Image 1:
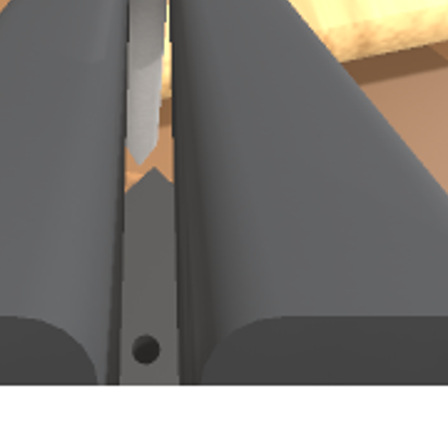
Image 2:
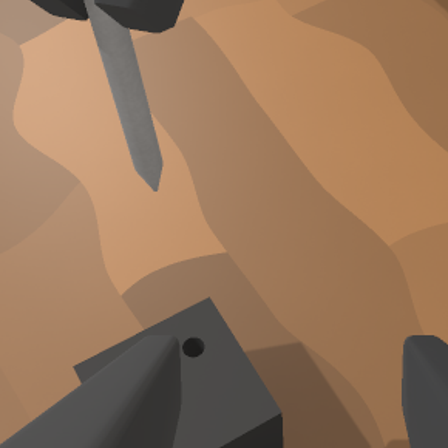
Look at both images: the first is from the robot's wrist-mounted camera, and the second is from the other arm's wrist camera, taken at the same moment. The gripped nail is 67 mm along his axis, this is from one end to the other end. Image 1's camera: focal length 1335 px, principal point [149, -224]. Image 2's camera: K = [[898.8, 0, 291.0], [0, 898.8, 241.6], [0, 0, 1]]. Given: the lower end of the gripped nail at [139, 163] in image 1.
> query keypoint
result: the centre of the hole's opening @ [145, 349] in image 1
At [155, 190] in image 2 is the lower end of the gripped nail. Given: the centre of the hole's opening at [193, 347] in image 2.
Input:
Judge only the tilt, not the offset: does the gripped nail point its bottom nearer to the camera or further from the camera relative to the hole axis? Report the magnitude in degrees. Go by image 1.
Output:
0°
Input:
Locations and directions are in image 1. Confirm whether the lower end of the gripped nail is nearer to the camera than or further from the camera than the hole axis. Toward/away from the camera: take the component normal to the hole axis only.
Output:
further
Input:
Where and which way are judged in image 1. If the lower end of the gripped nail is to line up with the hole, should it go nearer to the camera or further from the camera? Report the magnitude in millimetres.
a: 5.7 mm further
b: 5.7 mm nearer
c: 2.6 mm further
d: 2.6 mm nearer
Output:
d
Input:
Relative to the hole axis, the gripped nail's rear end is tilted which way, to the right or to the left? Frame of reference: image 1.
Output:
right
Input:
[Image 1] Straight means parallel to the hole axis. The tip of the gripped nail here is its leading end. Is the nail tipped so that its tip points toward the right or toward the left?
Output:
Its tip points toward the left.
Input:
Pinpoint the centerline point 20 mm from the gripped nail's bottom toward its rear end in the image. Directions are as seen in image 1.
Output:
[143, 94]
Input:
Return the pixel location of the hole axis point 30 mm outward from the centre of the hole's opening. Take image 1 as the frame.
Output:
[145, 283]
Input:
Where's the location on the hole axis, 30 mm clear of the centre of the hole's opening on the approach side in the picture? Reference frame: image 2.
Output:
[179, 284]
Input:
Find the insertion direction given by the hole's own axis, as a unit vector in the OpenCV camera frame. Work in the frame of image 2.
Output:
[0.01, 0.54, 0.84]
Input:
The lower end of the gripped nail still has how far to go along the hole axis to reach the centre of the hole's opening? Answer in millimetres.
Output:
67.7 mm
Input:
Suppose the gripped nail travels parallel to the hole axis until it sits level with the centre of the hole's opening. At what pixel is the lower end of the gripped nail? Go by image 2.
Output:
[193, 357]
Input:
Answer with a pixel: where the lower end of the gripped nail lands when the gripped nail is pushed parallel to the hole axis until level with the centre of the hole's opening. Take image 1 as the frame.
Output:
[141, 335]
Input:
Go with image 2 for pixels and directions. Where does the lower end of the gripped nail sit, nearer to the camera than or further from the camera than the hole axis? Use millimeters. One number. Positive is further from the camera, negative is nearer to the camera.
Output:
-2.7
